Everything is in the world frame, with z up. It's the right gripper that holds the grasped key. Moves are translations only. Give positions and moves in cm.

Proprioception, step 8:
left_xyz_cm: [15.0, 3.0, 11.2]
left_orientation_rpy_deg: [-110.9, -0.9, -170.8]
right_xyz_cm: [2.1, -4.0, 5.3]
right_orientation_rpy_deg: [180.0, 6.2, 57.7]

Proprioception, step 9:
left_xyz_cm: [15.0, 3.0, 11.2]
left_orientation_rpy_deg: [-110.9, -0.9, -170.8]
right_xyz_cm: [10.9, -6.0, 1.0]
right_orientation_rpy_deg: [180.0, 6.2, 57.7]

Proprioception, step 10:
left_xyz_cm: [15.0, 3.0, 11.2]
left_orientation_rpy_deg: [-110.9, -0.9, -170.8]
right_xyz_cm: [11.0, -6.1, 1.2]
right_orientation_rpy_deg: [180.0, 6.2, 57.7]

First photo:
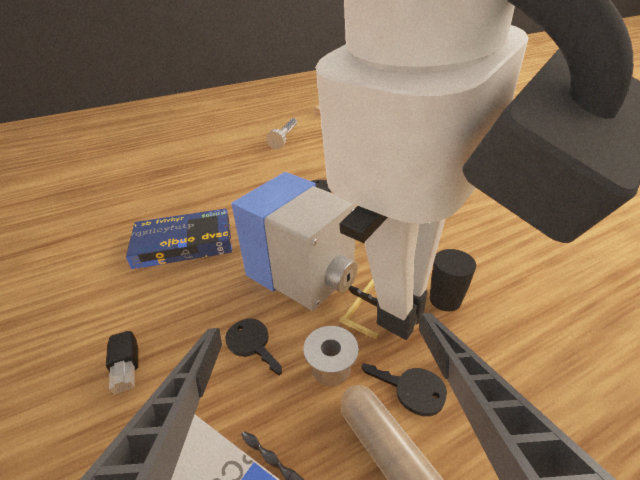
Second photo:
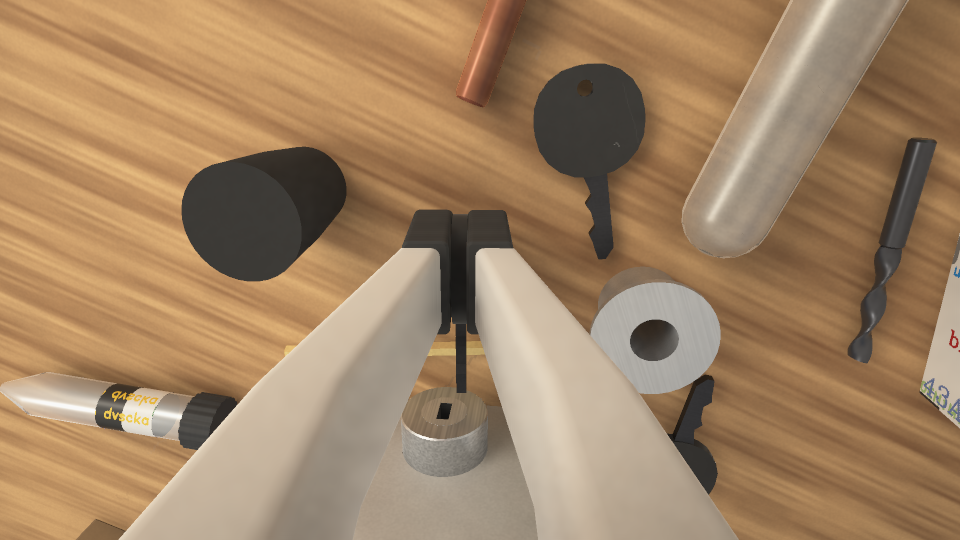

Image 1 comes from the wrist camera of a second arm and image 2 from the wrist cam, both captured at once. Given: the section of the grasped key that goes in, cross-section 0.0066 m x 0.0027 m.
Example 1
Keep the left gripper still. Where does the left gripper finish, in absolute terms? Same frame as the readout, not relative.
[15.0, 3.0, 11.2]
